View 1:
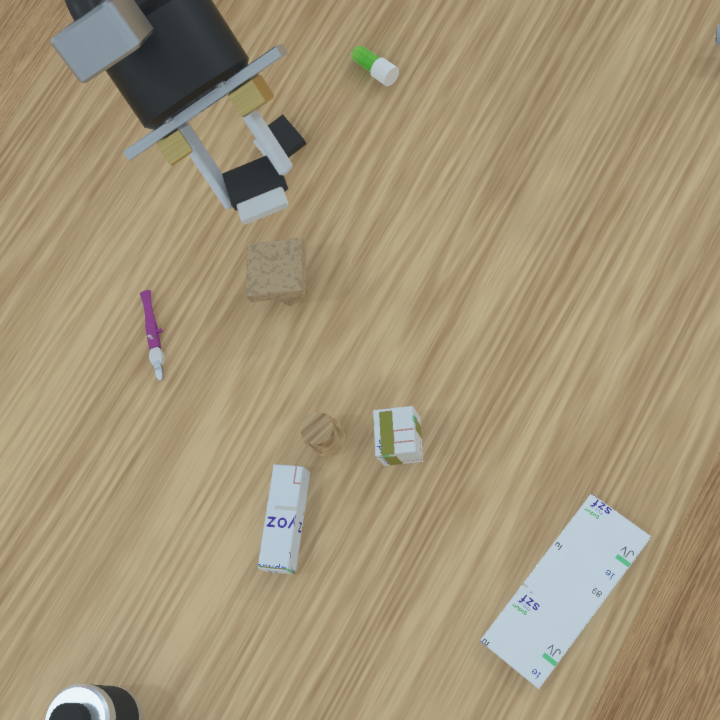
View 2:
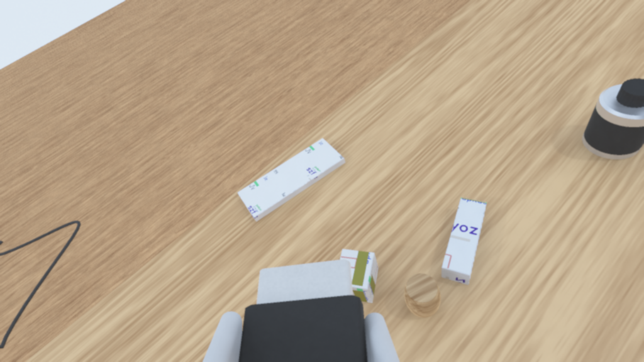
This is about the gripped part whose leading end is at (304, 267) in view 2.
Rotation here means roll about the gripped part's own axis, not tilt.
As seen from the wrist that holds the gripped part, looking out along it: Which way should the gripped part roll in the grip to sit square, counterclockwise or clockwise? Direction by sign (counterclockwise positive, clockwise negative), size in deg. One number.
-16.5
